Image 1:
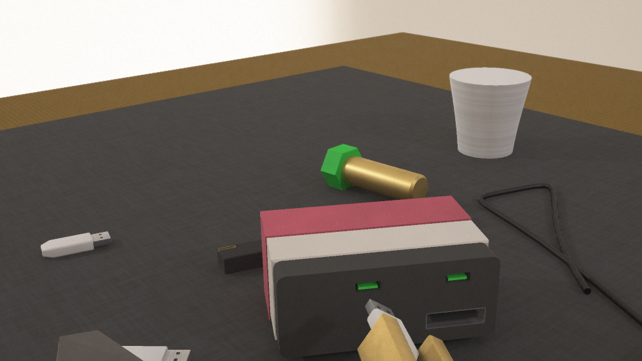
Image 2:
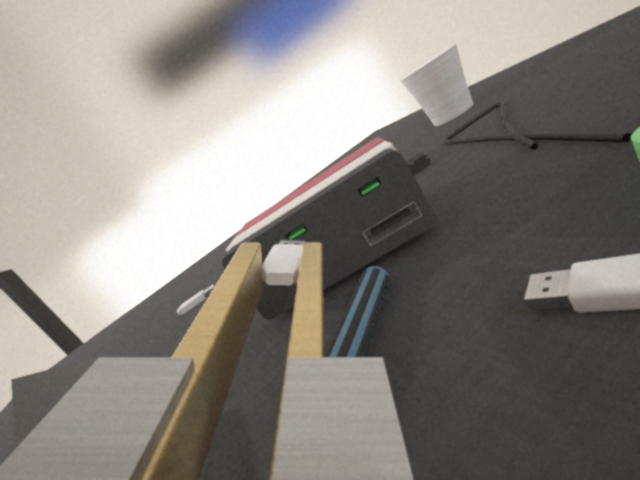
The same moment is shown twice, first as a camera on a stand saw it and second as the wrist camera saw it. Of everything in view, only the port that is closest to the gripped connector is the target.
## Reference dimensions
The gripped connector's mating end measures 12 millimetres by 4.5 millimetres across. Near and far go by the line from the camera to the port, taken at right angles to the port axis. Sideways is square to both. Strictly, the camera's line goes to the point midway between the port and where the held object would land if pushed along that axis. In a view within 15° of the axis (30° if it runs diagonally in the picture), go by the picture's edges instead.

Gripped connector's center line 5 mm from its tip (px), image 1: x=380, y=313
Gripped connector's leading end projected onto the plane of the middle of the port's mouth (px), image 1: x=368, y=286
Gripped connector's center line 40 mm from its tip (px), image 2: x=281, y=274
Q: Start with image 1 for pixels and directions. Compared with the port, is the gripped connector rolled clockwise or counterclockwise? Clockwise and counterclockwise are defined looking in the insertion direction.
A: Clockwise
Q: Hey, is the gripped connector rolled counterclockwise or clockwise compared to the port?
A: Clockwise
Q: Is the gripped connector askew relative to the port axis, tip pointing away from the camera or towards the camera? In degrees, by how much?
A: Away, 3°
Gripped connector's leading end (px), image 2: x=293, y=245
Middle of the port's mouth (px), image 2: x=296, y=233
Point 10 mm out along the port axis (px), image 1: x=373, y=297
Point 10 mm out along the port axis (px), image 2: x=294, y=239
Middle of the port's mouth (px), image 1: x=368, y=286
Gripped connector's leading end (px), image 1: x=377, y=307
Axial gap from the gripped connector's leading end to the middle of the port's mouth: 19.5 mm
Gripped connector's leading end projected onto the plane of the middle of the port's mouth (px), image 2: x=296, y=233
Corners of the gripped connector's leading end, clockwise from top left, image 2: x=280, y=240, x=305, y=240, x=305, y=249, x=280, y=249
